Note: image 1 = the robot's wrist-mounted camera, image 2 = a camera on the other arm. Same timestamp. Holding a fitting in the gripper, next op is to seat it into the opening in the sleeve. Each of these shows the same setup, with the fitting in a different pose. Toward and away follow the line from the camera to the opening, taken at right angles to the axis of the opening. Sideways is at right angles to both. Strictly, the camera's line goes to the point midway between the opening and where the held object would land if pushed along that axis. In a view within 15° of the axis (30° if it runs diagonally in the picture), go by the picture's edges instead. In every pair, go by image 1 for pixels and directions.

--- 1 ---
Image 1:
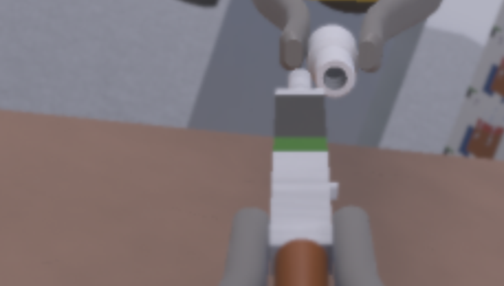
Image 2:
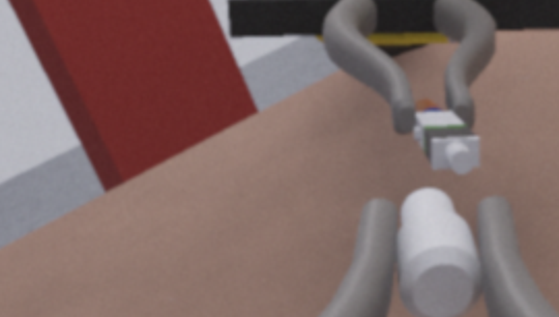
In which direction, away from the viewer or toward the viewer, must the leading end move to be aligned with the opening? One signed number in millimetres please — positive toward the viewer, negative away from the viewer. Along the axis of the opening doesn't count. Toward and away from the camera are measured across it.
-3.7
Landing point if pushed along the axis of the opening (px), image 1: [299, 62]

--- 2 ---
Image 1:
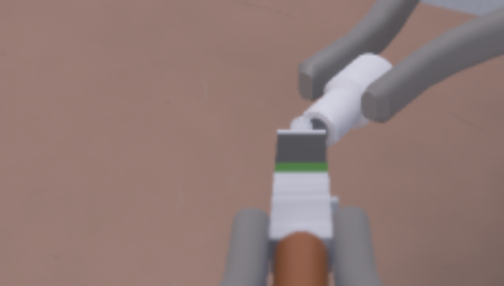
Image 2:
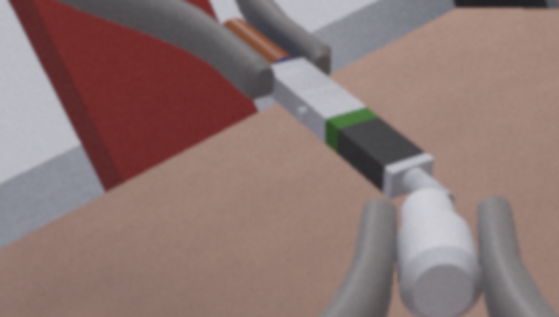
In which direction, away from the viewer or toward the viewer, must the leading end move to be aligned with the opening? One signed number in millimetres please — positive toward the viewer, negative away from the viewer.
+1.6
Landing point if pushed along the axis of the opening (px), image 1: [305, 124]
